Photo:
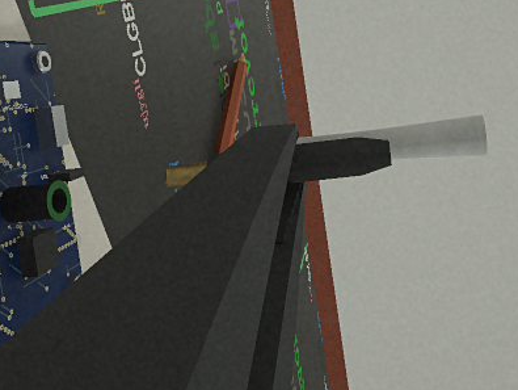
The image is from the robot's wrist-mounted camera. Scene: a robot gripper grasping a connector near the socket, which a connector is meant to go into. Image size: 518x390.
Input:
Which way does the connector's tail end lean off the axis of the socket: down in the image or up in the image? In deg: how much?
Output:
Up, 1 degree
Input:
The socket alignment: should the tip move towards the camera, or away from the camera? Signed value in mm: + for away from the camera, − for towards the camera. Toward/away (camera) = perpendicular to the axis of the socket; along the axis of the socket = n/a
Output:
-0.1
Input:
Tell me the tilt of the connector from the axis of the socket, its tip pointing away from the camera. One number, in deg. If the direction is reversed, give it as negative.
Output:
-2
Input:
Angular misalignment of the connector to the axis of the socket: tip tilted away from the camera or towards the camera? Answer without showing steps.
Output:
Towards
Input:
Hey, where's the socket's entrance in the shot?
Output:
x=59, y=200
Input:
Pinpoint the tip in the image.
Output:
x=167, y=177
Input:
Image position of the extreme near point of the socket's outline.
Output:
x=51, y=201
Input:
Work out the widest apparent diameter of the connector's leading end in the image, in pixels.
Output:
16 px
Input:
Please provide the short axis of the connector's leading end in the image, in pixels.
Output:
6 px
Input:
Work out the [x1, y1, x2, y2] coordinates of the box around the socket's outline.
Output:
[51, 188, 66, 213]
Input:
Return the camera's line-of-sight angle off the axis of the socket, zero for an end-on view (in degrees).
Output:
58 degrees
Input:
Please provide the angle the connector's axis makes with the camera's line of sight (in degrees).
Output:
68 degrees
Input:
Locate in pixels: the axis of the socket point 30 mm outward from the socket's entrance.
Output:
x=180, y=190
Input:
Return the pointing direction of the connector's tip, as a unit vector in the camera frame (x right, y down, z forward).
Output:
[-0.99, 0.12, 0.06]
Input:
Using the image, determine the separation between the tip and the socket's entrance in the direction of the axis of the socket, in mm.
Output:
26.9 mm
